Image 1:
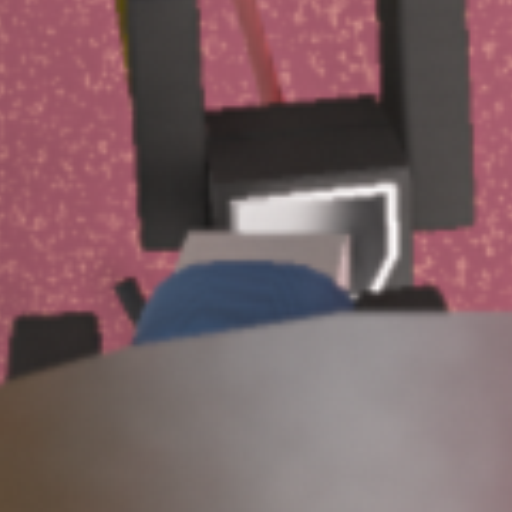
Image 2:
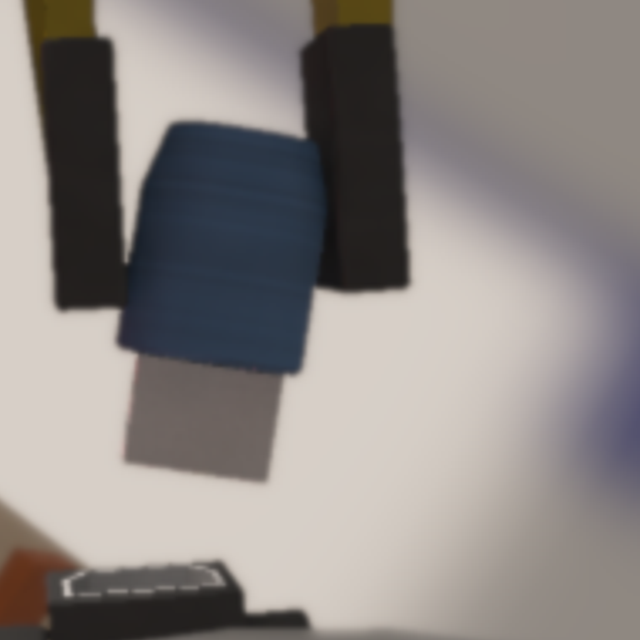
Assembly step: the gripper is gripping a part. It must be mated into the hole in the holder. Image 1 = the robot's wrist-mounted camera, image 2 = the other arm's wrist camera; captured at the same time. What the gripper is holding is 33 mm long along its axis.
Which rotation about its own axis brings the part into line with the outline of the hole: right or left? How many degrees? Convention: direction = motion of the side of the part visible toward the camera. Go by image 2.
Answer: Right, 0.9°

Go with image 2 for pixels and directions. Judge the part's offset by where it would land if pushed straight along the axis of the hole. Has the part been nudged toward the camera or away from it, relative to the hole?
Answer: Toward it

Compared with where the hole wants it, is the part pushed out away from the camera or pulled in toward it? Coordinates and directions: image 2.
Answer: Pulled in

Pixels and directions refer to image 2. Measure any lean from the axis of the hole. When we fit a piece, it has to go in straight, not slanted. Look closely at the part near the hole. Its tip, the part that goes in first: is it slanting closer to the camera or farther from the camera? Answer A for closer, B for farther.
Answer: A

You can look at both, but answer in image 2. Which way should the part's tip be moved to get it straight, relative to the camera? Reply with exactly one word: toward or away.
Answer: away

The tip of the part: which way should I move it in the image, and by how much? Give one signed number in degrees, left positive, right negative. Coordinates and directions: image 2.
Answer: -12.2°

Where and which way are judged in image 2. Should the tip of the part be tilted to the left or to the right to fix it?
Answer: The tip should be tilted to the right.
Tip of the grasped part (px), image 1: x=270, y=283
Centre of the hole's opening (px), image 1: x=316, y=249
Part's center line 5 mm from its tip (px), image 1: x=262, y=310
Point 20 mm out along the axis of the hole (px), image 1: x=343, y=342
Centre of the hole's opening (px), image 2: x=140, y=579
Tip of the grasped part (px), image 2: x=190, y=470
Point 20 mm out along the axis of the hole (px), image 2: x=129, y=378
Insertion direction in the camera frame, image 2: [0.05, 0.99, -0.15]
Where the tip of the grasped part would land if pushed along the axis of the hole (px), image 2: x=195, y=579
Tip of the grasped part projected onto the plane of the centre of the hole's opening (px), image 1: x=259, y=236

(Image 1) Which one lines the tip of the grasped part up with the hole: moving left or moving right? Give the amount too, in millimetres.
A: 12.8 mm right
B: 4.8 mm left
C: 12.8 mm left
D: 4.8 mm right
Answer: D

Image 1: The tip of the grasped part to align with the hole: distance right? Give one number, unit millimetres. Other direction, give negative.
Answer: +4.8
